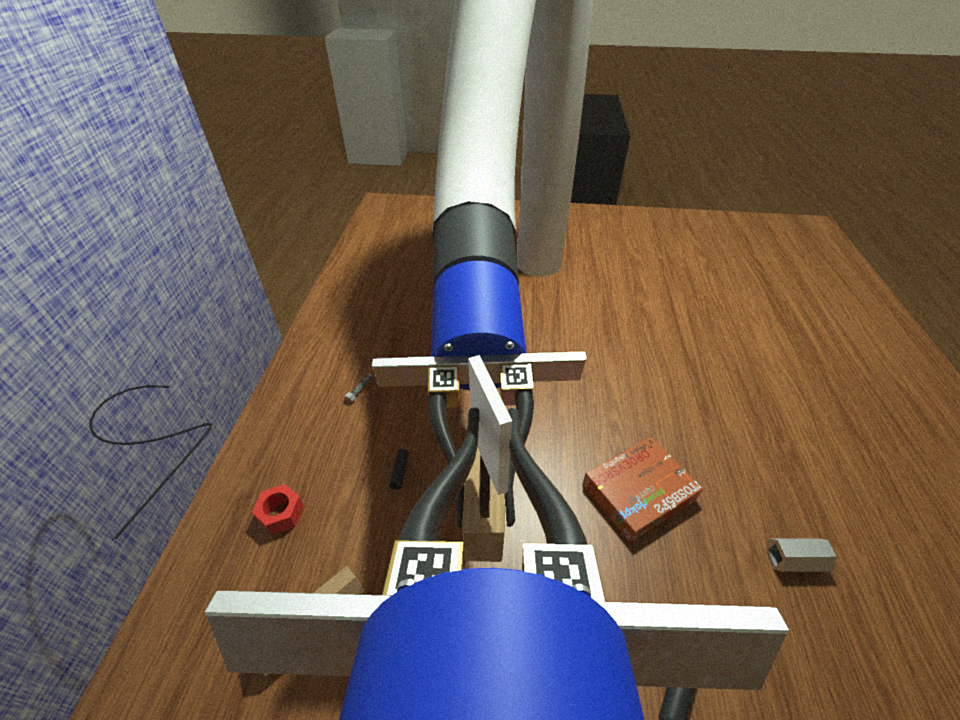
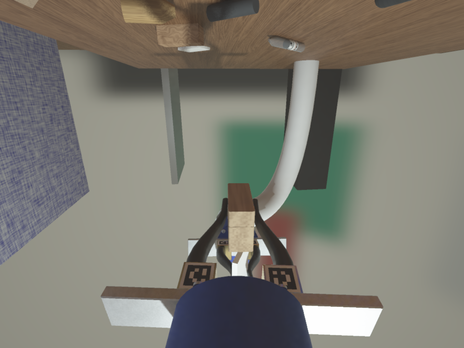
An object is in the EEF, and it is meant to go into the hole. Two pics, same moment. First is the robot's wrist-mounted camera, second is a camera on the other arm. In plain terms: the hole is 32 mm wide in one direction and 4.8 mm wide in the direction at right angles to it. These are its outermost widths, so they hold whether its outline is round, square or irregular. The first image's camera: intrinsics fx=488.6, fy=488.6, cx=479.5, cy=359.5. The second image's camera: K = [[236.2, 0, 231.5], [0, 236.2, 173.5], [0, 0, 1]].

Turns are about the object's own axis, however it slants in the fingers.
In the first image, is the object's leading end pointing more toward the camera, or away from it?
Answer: away
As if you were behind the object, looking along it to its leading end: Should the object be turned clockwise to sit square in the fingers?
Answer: yes
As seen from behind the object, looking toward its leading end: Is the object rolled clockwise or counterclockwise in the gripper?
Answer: counterclockwise
